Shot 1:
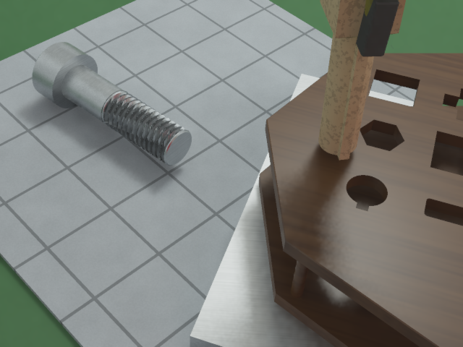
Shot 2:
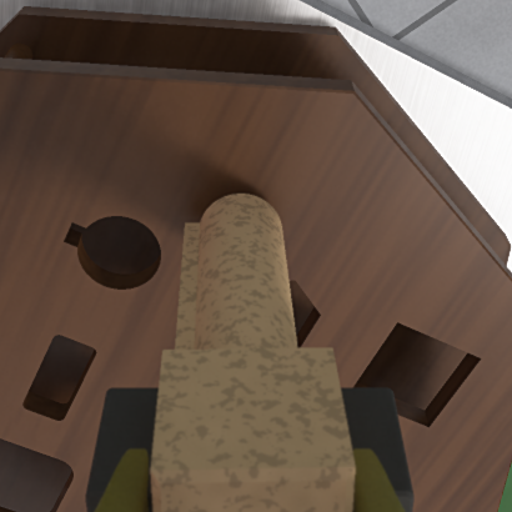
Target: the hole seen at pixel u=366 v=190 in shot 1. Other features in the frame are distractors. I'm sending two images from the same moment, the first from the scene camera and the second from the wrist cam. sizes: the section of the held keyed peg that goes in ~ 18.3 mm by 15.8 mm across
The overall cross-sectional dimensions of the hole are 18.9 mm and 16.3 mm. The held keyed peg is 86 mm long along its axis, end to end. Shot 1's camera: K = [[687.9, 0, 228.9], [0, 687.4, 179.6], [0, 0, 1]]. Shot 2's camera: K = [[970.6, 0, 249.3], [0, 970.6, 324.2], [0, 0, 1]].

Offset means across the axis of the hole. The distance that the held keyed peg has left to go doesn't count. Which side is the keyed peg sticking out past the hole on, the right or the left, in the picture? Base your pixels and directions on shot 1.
left
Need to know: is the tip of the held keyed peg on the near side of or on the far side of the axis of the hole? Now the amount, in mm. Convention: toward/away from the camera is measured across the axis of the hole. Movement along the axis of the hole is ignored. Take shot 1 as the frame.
18.6 mm to the far side
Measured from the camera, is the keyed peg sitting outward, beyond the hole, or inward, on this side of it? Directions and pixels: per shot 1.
Outward
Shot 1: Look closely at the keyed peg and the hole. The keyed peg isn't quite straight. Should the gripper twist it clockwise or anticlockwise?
clockwise
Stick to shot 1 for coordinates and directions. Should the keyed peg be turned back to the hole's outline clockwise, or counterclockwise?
clockwise
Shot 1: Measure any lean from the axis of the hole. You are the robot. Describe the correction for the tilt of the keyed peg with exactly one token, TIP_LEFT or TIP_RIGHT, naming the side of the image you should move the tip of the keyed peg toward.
TIP_LEFT
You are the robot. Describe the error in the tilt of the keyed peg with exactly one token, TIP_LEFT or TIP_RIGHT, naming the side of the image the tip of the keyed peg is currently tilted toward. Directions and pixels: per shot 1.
TIP_RIGHT
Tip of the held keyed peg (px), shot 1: [337, 143]
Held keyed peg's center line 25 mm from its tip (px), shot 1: [345, 96]
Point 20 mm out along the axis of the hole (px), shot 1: [377, 154]
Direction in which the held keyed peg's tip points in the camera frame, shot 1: [-0.01, 0.69, 0.73]
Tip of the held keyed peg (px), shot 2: [240, 230]
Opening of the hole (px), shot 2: [119, 253]
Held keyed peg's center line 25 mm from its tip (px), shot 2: [242, 292]
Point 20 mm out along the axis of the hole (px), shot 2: [107, 307]
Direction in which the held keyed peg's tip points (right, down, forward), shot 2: [-0.03, -0.50, 0.86]
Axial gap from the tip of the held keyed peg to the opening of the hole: 3.0 mm
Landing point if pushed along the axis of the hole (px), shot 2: [240, 223]
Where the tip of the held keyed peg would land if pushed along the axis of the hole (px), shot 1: [336, 148]
